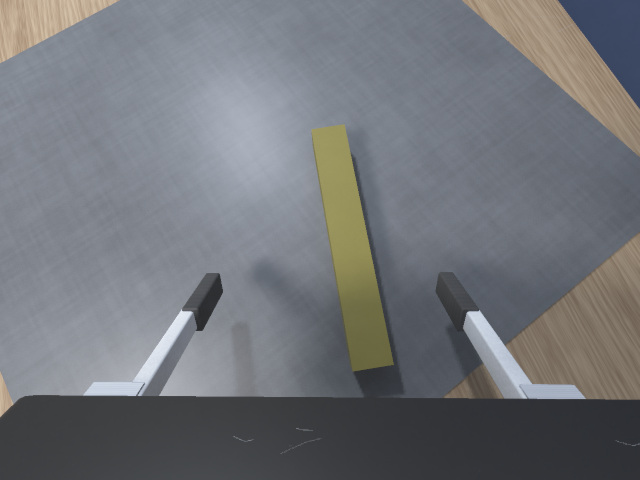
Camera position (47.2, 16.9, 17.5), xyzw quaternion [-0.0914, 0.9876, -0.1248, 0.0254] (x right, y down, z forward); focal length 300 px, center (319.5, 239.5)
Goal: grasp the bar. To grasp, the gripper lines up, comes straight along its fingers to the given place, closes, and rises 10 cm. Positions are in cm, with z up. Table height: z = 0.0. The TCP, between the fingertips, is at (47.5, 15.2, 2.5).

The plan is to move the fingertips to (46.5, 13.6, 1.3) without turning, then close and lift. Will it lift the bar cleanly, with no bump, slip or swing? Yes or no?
Yes

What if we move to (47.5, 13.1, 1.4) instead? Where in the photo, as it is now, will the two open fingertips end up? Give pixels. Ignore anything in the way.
(238, 247) and (433, 246)

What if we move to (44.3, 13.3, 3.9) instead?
(288, 250) and (522, 249)
